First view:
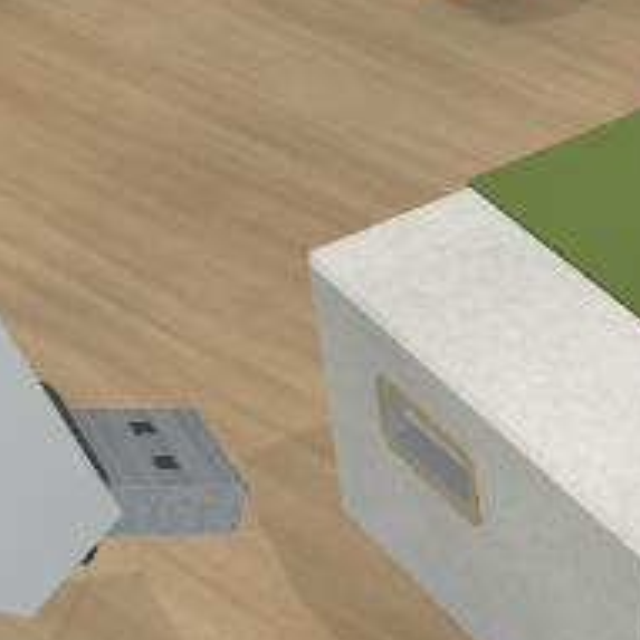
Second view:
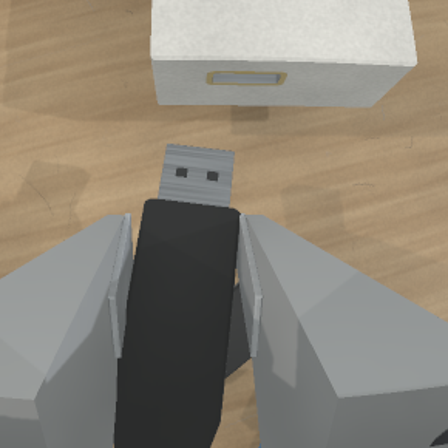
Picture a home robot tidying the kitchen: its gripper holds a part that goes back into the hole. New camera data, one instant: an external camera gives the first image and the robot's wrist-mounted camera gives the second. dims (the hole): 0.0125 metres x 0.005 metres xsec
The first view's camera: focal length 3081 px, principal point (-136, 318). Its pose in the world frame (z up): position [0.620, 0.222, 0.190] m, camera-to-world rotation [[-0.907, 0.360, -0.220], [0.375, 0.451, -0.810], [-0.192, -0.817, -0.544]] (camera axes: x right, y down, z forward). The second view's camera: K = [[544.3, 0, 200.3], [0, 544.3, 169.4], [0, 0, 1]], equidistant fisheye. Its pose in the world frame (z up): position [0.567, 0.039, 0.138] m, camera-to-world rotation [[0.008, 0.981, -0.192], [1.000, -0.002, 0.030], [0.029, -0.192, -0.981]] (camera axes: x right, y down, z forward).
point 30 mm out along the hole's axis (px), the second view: (250, 242)
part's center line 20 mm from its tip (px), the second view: (186, 257)
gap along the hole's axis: 14.0 mm
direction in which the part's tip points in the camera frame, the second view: [0.11, -0.85, 0.52]
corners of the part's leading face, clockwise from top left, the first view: (195, 406), (248, 484), (237, 534), (185, 455)
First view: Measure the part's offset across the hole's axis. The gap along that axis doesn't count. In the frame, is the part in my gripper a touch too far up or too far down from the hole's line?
up
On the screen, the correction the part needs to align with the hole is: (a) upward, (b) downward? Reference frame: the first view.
(b) downward
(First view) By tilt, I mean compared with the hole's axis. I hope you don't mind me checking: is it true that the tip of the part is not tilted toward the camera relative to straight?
Yes
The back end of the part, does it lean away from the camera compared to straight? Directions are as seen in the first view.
No
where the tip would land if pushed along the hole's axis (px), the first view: (371, 404)
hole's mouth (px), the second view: (246, 78)
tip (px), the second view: (200, 153)
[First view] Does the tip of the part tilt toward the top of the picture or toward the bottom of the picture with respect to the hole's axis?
down
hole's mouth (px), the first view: (427, 448)
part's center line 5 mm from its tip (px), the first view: (157, 470)
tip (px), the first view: (216, 469)
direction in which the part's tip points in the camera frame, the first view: [0.96, 0.00, 0.29]
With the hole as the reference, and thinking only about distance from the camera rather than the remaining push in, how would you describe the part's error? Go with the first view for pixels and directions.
Further from the camera than the target
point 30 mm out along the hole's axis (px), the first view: (80, 596)
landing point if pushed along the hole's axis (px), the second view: (199, 79)
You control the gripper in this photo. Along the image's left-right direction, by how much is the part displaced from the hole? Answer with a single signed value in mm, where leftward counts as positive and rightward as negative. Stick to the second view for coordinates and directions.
+8.6 mm
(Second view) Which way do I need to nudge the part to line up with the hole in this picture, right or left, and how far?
Right, 8.6 mm
